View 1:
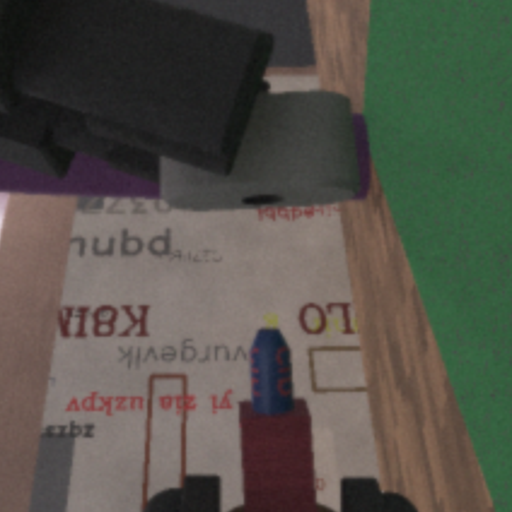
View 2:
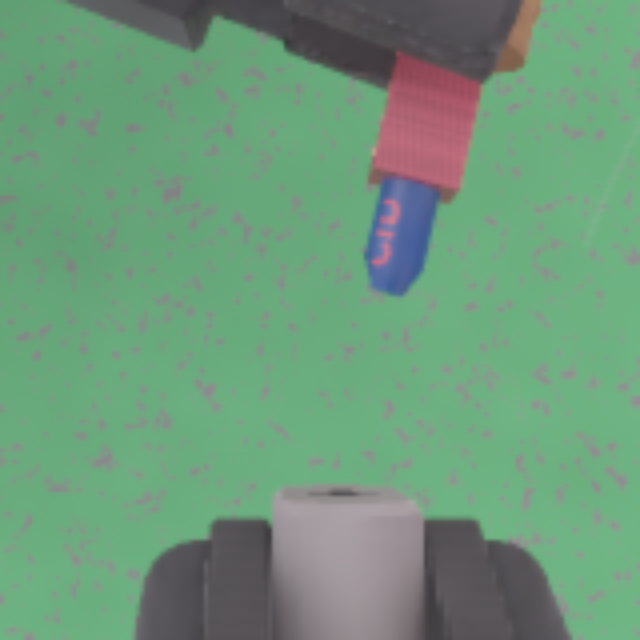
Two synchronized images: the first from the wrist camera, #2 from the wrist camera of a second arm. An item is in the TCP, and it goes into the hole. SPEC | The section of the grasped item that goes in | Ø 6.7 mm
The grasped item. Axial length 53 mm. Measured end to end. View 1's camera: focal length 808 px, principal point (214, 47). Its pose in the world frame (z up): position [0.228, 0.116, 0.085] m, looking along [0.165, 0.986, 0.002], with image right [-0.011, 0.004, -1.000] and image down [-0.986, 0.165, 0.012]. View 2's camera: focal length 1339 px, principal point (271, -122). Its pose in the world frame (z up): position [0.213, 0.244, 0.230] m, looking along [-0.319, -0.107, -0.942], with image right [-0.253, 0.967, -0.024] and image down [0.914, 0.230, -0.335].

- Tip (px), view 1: (268, 329)
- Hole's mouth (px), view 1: (262, 199)
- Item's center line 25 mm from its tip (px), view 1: (278, 496)
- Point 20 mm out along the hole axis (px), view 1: (271, 327)
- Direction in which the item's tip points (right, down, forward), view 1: [-0.05, -0.99, 0.16]
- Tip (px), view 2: (386, 292)
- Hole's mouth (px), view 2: (343, 492)
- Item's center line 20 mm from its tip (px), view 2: (427, 116)
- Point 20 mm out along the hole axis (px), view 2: (339, 291)
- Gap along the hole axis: 19.9 mm
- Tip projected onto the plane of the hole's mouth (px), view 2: (392, 493)
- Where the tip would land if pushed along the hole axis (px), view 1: (260, 207)
